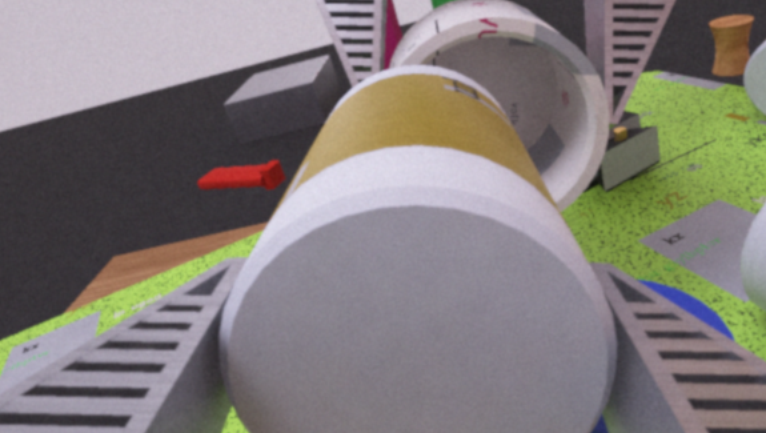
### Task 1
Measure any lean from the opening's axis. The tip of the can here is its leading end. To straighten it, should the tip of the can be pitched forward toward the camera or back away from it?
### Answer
The tip should be pitched forward toward the camera.
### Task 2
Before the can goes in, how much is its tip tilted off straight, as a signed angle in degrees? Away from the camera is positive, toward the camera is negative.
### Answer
+2°
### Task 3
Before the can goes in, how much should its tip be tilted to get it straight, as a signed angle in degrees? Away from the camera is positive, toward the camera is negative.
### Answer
-2°
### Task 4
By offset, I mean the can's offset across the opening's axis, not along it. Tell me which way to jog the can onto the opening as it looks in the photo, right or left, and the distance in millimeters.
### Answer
Right, 24.3 millimeters
